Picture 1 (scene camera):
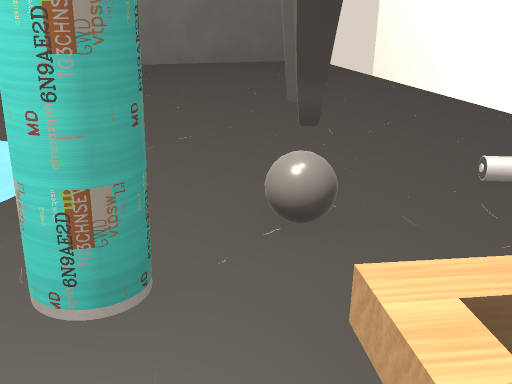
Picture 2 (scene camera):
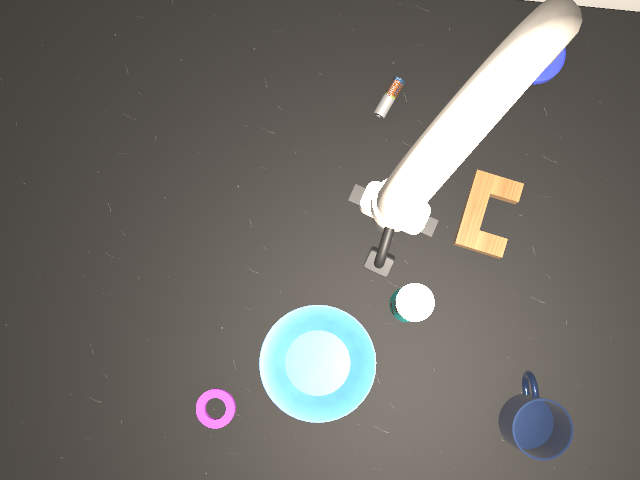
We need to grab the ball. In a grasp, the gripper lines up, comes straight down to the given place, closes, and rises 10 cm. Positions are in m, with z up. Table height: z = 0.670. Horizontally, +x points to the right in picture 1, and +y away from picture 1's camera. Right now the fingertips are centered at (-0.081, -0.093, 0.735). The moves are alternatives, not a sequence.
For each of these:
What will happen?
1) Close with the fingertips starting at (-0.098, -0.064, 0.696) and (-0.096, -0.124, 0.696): It slips out of the fingers as they lift.
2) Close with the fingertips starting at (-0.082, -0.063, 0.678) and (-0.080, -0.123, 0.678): It's held firmly, and lifts cleanly.
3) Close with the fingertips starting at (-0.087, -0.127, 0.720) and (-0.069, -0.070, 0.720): The fingers miss it, and close on air.
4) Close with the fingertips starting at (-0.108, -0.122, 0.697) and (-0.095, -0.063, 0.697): A finger catches its edge, and pushes it aside.
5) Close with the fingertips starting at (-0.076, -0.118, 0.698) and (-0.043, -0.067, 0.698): A finger catches its edge, and pushes it aside.
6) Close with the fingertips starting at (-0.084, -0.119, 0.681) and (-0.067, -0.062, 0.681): It's held firmly, and lifts cleanly.
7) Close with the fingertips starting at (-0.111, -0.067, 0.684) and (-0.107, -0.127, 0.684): The fingers miss it, and close on air.
